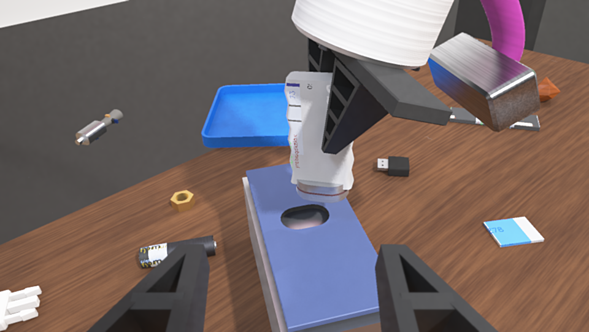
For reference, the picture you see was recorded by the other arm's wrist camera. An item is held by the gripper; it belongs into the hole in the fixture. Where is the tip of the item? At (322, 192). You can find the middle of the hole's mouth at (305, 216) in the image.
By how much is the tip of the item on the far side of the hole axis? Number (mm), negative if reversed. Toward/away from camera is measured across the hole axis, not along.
-4.7
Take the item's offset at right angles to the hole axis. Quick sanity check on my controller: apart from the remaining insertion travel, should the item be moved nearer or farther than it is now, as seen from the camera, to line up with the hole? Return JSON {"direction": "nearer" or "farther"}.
{"direction": "farther"}
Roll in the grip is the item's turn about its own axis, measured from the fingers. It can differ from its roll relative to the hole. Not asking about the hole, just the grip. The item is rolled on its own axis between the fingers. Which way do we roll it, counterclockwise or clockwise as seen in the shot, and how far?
Counterclockwise, 30°
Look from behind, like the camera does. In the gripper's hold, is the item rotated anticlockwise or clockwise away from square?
It's rotated clockwise by 30 degrees.
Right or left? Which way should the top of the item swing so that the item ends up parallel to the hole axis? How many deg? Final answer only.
Right, 1°
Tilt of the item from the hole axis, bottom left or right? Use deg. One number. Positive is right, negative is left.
+1
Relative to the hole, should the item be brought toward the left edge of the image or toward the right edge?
It should be brought toward the left edge.
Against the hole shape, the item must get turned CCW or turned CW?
CCW
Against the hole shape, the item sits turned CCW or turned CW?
CW
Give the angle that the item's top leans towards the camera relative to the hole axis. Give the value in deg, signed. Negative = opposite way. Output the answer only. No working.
-3
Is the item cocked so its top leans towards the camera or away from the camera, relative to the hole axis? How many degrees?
Away, 3°
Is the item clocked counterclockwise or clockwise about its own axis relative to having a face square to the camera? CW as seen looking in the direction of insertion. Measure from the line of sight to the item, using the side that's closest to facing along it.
Clockwise
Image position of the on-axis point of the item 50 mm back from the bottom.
(319, 104)
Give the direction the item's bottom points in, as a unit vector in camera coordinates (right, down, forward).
[0.06, 0.85, 0.52]
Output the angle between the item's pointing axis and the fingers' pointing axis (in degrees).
20°
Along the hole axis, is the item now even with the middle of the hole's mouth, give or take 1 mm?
No
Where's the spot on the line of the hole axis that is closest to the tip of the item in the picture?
(303, 187)
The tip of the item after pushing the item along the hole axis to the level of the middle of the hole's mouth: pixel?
(322, 221)
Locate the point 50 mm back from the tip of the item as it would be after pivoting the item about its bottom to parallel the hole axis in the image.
(321, 106)
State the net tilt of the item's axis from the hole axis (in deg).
3°
